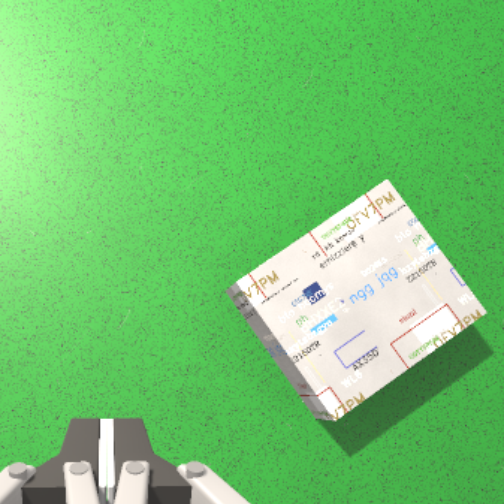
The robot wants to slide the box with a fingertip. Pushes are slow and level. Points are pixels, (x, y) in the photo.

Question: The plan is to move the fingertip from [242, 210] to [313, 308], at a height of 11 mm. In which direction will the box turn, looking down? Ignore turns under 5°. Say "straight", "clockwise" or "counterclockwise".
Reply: counterclockwise
